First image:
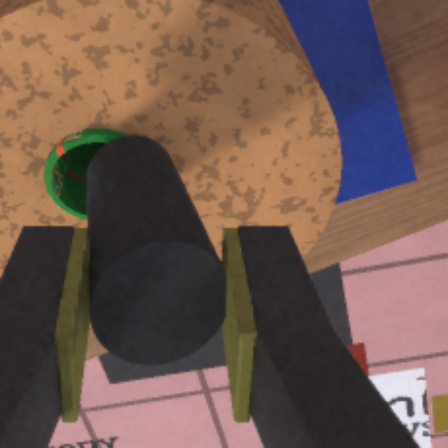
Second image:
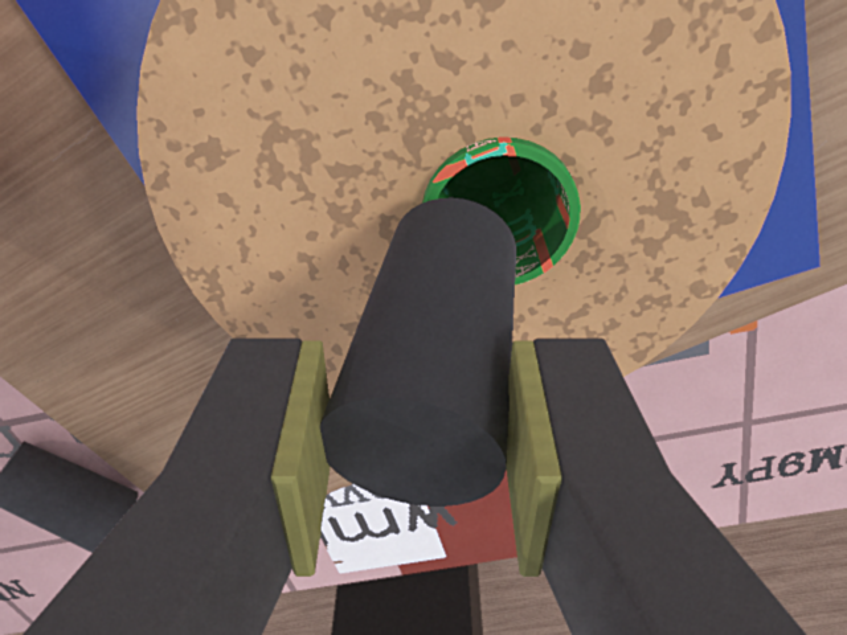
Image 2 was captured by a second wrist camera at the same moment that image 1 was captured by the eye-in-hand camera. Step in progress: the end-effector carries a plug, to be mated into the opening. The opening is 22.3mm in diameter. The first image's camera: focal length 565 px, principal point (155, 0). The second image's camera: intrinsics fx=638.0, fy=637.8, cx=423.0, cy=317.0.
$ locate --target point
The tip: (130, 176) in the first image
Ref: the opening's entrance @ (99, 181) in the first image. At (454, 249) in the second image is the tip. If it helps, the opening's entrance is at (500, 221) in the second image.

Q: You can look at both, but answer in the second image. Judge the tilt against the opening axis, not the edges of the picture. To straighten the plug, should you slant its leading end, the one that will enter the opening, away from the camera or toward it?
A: away
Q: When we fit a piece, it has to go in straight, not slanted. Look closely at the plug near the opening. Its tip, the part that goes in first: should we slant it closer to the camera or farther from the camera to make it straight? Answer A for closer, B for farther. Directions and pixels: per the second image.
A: B
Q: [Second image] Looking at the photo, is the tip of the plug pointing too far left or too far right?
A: It's pointing too far right.
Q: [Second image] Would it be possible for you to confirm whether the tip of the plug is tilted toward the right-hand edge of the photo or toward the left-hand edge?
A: It is tilted toward the right-hand edge.
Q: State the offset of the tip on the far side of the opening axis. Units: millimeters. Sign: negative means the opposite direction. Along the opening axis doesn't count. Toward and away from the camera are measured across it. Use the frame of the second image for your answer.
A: 2.3
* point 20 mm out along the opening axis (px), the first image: (89, 250)
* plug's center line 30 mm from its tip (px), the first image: (152, 265)
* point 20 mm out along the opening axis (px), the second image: (515, 286)
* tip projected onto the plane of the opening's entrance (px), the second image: (453, 241)
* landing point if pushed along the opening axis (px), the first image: (131, 168)
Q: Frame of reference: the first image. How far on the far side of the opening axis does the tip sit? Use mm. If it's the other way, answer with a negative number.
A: -4.5
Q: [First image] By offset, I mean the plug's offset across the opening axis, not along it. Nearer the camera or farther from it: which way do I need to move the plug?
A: Farther from it.
